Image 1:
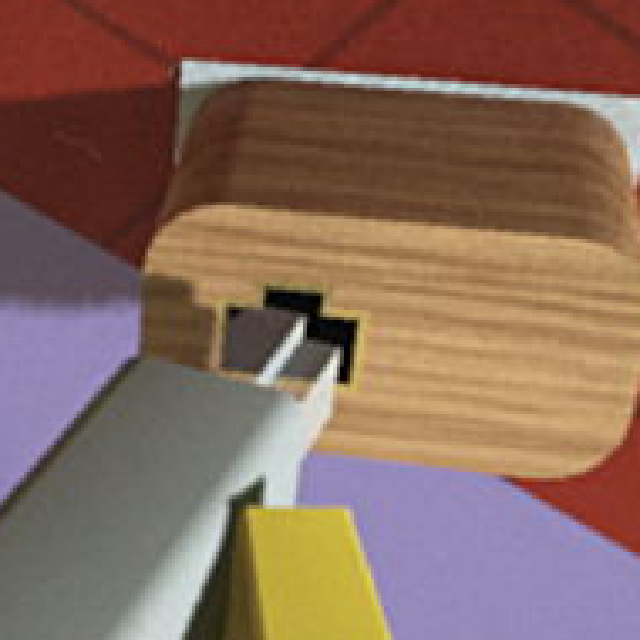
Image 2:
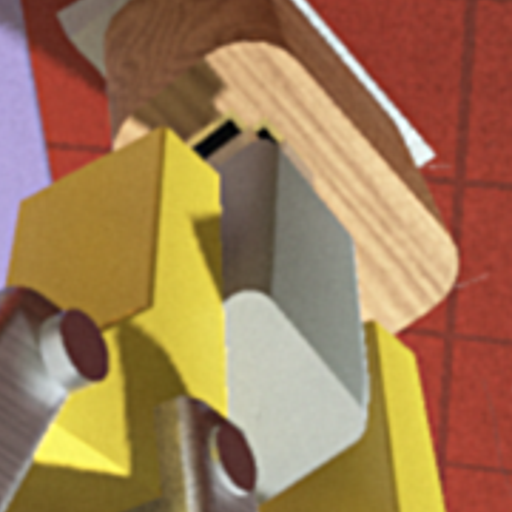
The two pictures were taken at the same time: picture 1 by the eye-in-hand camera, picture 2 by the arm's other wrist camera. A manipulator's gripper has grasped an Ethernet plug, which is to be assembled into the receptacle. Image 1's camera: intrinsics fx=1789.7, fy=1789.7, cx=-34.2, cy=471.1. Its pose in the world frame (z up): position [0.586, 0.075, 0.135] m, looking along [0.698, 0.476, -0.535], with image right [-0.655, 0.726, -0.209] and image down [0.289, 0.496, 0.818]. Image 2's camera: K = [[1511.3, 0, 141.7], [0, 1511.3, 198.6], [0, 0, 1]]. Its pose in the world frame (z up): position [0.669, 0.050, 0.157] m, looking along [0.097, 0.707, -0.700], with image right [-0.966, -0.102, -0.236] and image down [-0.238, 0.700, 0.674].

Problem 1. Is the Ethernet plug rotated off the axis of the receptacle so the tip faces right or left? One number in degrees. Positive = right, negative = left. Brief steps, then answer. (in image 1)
Tip at (270, 364)
30 mm back along its center line: (134, 549)
If it were straight, that would be at (233, 570)
The difference has a component of 102.5 px left
At about 13.89 px/mm, that's 102.5 / 13.89 = 7.4 mm
Its rear end leans asin(7.4 / 30) = 14° that way, so its tip points right
=> 14

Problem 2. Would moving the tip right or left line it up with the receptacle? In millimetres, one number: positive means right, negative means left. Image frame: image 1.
1.2
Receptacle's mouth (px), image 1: (288, 344)
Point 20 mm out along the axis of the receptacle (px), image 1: (268, 465)
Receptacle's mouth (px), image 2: (238, 170)
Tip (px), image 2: (259, 185)
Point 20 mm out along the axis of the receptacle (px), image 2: (261, 264)
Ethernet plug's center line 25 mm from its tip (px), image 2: (252, 269)
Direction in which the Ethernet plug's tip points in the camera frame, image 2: [0.10, -0.31, 0.94]
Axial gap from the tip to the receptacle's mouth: 8.0 mm
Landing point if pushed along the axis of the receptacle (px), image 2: (250, 151)
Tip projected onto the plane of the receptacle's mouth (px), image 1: (278, 319)
